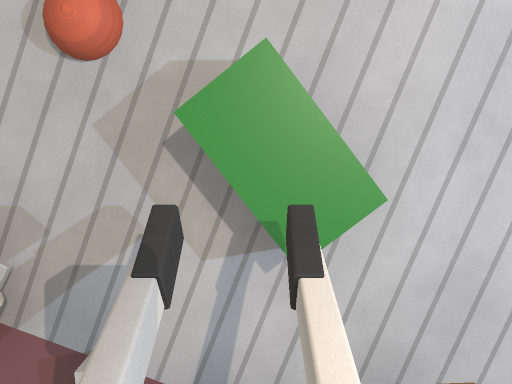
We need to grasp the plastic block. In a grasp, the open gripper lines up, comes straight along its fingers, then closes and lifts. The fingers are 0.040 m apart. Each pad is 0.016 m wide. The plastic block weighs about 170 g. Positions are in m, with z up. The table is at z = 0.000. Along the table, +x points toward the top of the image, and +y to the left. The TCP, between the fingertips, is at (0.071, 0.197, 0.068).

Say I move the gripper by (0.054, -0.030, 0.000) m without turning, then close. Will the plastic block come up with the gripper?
No

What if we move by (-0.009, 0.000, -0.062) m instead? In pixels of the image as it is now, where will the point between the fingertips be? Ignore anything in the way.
(241, 217)

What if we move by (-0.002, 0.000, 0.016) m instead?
(230, 236)

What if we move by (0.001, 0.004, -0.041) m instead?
(231, 204)

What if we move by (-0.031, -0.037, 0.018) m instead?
(340, 321)
